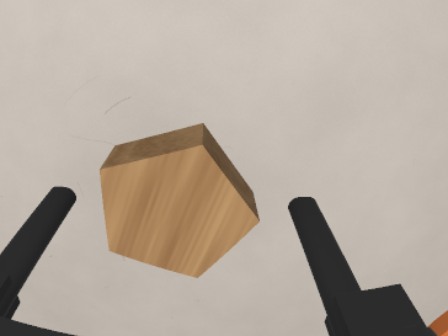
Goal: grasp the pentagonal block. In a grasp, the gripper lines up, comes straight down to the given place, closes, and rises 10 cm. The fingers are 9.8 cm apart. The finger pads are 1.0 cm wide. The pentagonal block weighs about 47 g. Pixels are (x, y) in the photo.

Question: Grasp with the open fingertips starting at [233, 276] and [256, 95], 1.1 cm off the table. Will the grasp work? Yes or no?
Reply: No
